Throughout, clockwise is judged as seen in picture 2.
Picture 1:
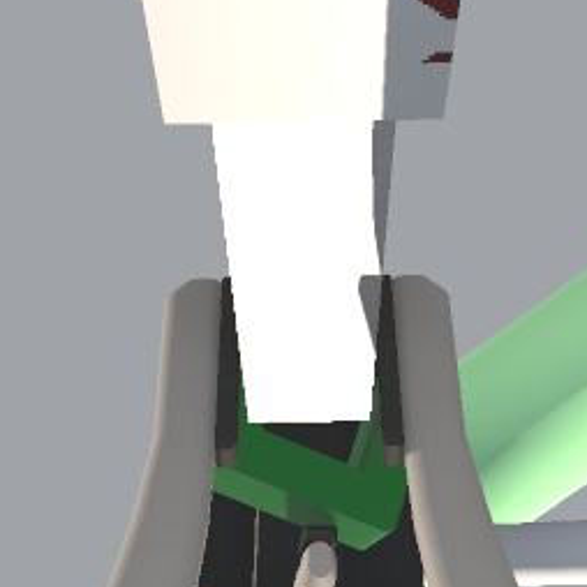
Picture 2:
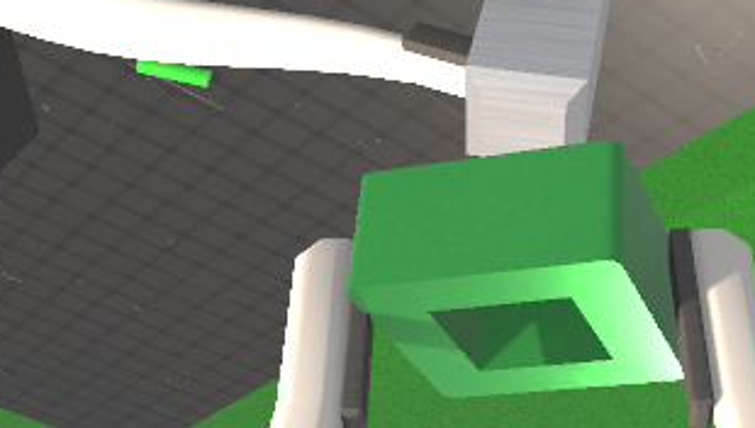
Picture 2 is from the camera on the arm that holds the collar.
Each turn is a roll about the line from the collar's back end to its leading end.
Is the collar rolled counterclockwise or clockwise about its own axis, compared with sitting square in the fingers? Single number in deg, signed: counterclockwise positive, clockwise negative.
18

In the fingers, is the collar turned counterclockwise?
Yes

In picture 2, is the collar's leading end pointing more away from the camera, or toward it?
Away
